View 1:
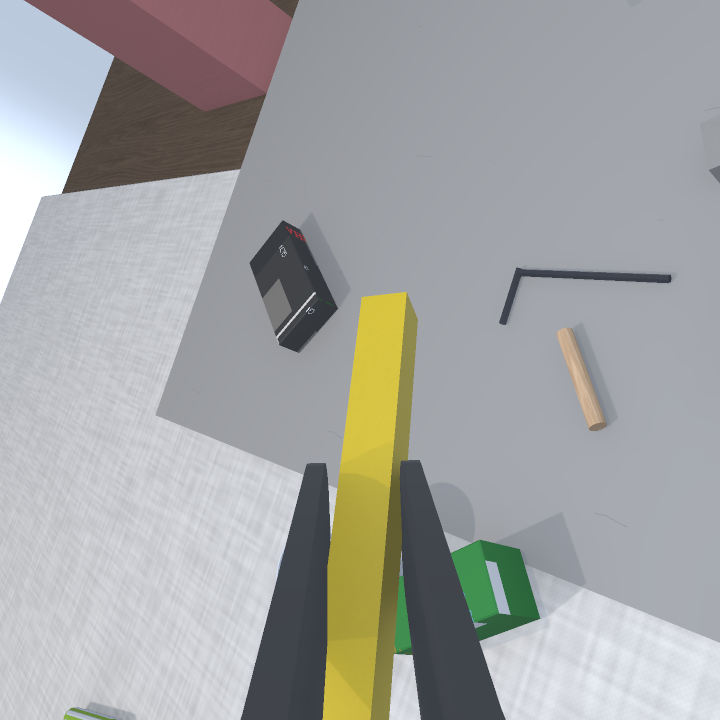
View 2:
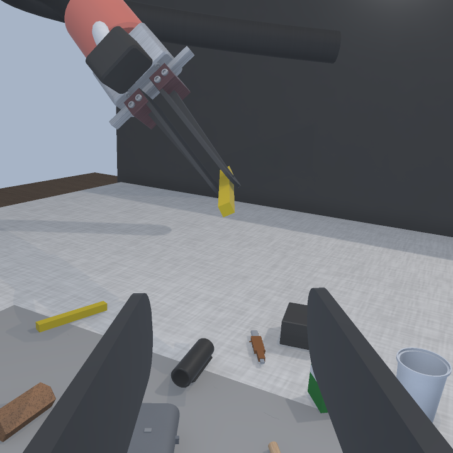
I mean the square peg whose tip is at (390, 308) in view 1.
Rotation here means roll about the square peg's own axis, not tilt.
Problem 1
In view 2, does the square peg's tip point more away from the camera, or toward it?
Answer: toward

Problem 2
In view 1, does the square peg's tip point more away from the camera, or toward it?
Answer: away

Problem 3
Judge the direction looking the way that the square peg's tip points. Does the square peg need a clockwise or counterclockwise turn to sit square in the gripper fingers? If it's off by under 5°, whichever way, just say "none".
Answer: clockwise

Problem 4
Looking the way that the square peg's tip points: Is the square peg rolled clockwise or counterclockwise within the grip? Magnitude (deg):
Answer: counterclockwise, 17°
